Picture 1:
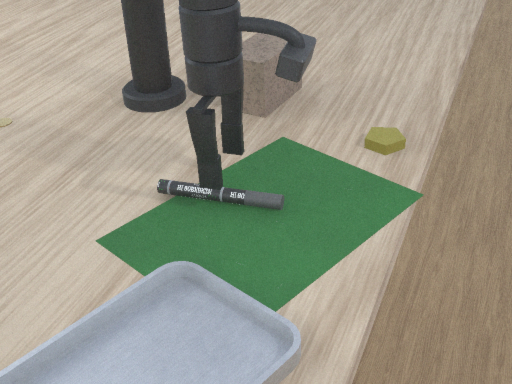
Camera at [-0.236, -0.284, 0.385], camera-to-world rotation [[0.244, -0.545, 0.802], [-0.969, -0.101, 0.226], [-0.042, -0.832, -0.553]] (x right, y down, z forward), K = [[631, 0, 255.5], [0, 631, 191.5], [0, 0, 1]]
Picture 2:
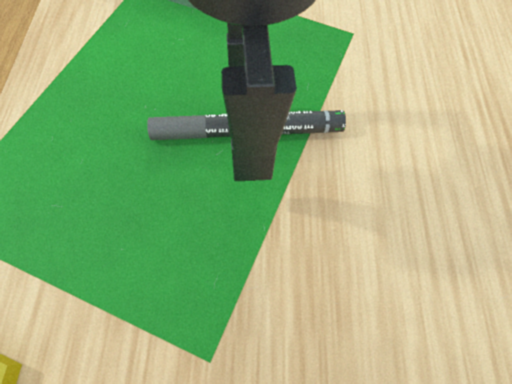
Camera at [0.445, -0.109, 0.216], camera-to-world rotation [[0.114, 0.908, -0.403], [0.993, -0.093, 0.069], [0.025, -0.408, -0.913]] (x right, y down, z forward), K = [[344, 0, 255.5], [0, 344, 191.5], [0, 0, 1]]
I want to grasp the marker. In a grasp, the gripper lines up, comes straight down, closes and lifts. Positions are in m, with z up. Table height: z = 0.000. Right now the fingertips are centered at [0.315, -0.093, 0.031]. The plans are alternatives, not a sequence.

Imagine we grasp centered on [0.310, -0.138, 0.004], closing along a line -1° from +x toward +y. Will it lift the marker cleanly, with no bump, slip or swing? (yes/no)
yes

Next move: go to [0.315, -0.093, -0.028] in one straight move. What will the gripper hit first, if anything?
The table

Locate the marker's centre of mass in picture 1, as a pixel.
[219, 194]

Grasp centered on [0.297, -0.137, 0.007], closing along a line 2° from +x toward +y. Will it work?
Yes.

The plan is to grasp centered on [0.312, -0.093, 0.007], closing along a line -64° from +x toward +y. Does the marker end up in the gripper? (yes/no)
no

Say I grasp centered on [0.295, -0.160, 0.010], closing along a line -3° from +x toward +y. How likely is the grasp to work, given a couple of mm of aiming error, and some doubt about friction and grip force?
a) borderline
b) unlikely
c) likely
a

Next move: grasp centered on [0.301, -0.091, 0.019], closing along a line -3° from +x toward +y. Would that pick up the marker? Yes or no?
No

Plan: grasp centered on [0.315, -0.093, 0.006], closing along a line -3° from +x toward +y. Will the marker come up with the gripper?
Yes.

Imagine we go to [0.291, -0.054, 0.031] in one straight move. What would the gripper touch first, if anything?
Nothing

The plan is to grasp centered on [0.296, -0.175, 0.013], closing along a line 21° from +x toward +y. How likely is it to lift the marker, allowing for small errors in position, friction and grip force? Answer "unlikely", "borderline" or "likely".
unlikely
